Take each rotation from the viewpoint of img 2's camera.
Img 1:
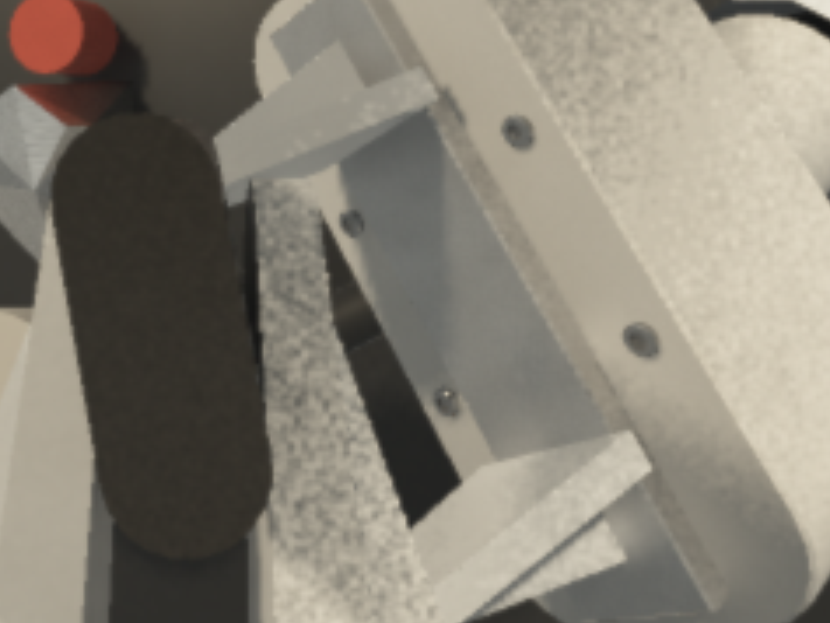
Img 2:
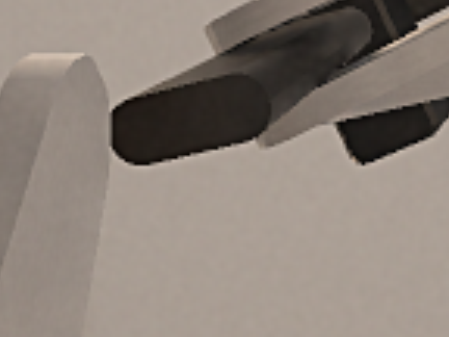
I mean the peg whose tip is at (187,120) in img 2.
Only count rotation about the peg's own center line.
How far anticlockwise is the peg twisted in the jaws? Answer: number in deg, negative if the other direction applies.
-11.5
